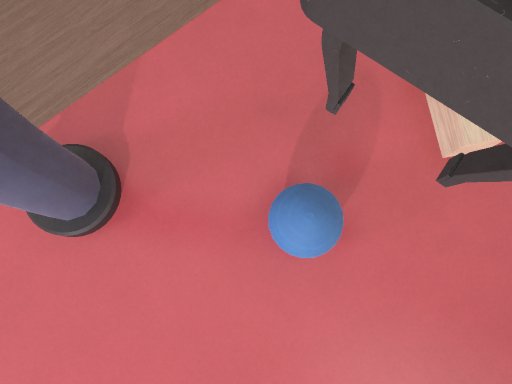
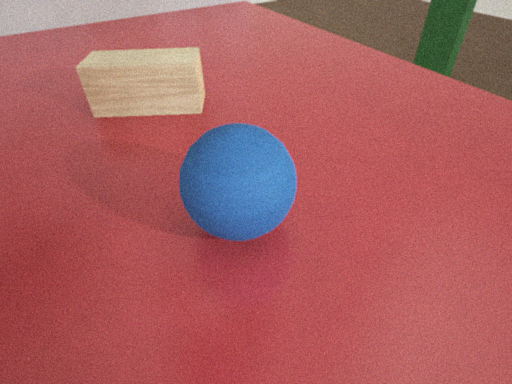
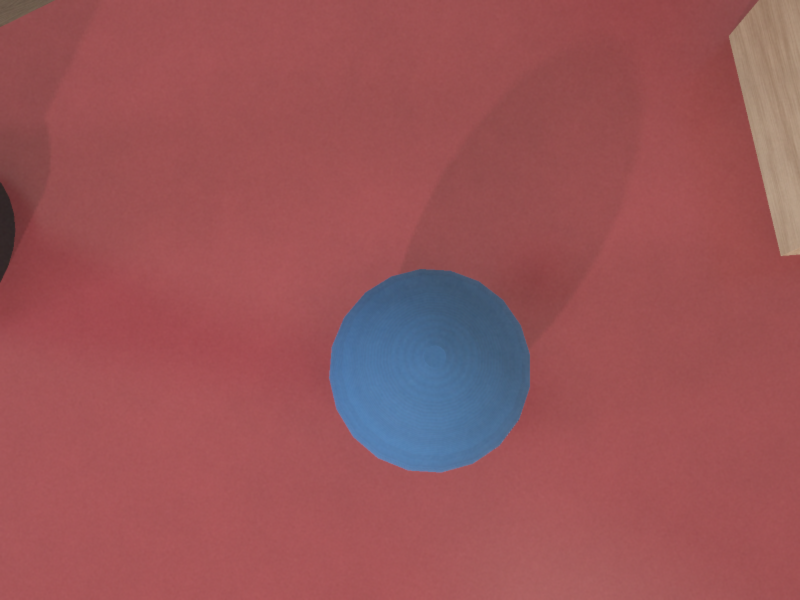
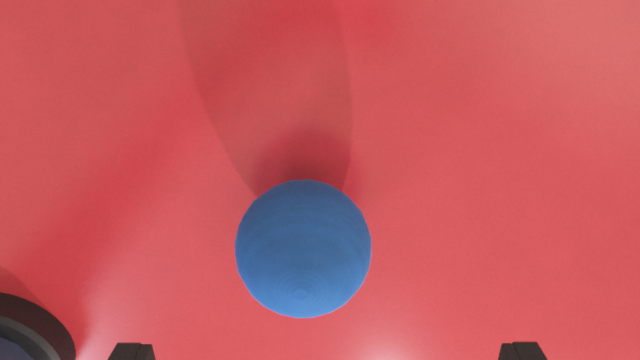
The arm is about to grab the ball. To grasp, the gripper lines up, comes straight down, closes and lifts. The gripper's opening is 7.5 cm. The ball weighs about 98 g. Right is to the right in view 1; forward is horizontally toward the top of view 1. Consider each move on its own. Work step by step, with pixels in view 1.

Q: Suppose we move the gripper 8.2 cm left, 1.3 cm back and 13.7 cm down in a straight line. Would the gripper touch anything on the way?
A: Path of the gripper's tip: (391, 136) to (260, 192)
Height above the table: 15.6 cm to 1.8 cm
After 10.7 cm, a finger hits the ball at (325, 212).
Answer: Yes

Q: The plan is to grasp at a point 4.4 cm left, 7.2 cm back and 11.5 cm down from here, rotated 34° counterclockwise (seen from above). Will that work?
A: Open fingertips: (262, 253) and (347, 255)
Their height above the table: 4.1 cm
Way in: clear.
The fingers overlap it by 1.8 cm from their tips.
They meet a corner or a slope.
That's too steep for friction to hold.
Answer: No.

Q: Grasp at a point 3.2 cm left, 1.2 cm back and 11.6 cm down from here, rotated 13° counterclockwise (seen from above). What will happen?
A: Open fingertips: (278, 172) and (355, 203)
Their height above the table: 4.0 cm
Way in: clear.
The fingers overlap it by 2.0 cm from their tips.
They meet a corner or a slope.
That's too steep for friction to hold.
Answer: It slips out as the fingers close.
